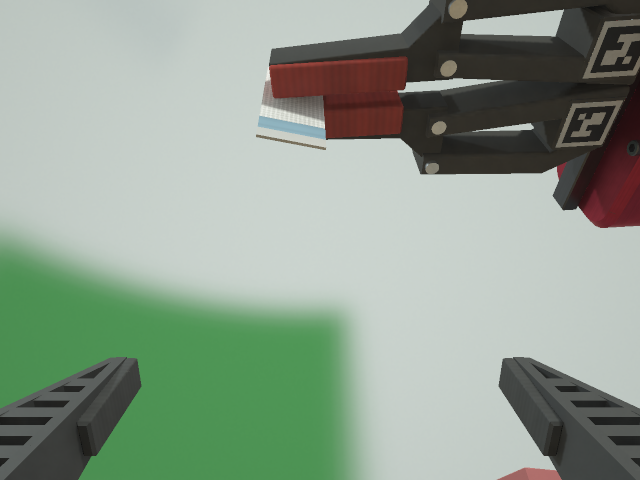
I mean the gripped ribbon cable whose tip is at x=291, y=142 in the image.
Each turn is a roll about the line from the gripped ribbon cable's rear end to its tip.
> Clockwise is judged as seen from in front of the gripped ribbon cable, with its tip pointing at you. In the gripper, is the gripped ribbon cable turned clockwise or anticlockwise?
clockwise
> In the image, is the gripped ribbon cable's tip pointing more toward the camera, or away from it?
toward
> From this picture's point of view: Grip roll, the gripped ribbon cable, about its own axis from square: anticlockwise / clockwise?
clockwise
